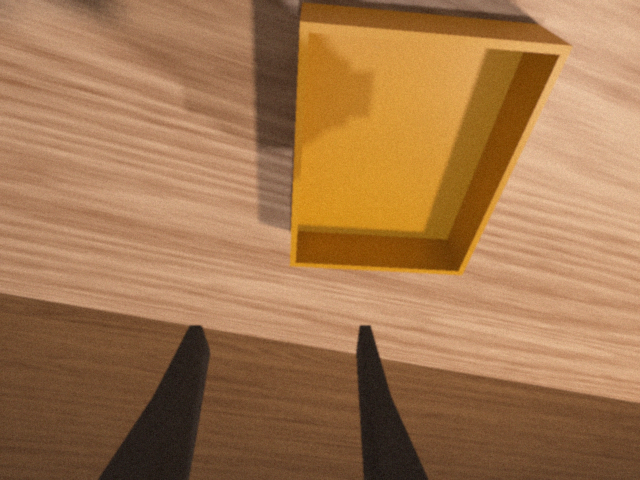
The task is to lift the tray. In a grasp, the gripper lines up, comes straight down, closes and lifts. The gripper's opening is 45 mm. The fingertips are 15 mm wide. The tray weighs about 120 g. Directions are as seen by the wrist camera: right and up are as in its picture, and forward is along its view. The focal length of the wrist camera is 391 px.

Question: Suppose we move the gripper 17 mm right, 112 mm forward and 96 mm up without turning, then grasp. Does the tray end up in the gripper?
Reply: Yes

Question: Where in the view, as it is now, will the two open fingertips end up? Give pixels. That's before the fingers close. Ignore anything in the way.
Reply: (290, 125) and (367, 125)

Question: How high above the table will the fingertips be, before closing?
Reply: 11 mm
